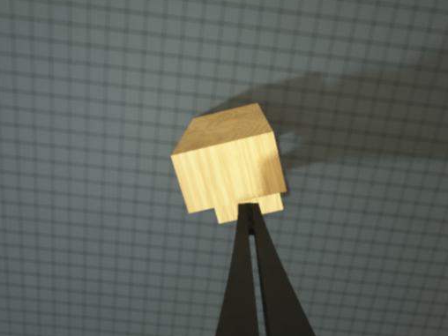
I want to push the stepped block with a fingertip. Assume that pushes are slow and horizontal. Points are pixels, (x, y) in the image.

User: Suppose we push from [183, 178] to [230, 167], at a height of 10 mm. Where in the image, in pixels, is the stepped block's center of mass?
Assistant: [233, 157]

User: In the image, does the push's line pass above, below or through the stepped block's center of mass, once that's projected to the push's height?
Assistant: Below it

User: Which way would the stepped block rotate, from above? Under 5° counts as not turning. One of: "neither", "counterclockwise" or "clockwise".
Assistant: counterclockwise
